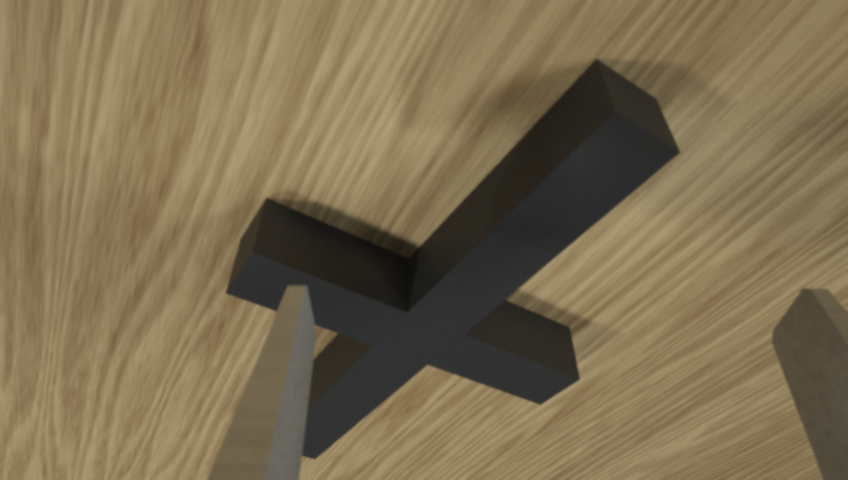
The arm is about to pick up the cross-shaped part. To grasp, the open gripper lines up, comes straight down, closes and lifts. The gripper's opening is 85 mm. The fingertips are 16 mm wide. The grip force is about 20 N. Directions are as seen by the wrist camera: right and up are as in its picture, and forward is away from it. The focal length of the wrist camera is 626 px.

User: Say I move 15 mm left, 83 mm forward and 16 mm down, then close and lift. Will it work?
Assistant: Yes.

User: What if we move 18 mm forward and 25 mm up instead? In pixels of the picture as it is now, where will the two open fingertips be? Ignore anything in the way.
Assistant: (327, 176) and (736, 179)
